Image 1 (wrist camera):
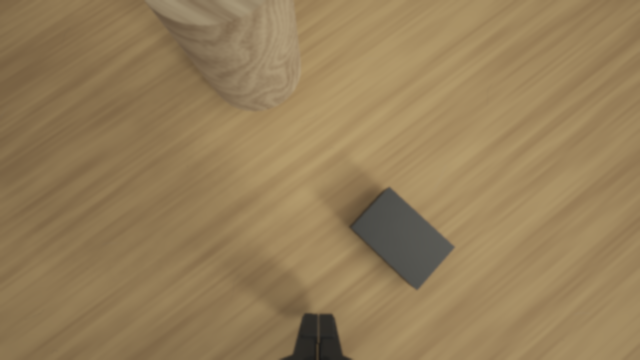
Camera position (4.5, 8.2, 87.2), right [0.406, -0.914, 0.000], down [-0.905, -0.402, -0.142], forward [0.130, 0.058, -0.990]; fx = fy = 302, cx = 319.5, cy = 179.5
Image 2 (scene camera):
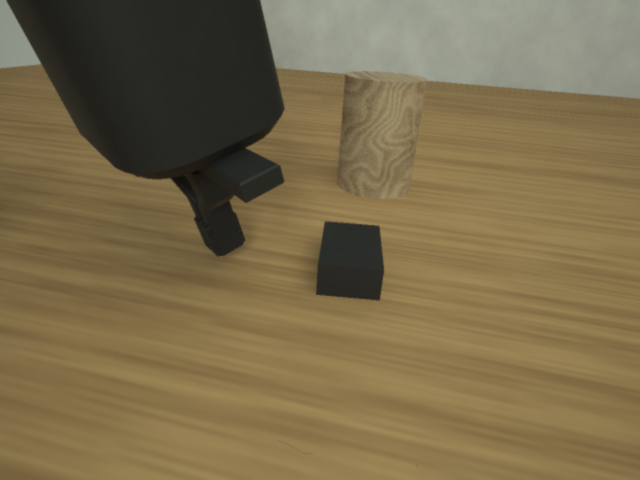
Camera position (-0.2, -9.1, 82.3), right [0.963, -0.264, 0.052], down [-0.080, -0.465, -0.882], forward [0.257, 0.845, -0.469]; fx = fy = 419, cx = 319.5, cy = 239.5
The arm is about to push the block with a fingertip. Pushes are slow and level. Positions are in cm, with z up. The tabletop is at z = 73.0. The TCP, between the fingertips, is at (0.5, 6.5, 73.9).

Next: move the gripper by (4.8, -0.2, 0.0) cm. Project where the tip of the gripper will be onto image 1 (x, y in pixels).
(368, 223)

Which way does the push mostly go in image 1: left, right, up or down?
up

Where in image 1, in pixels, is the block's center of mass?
(398, 236)

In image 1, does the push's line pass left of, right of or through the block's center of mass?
Left of it

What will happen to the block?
It slides, and turns clockwise by about 35° (seen from above).

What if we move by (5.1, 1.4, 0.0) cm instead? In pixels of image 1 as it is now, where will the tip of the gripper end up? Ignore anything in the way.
(336, 203)
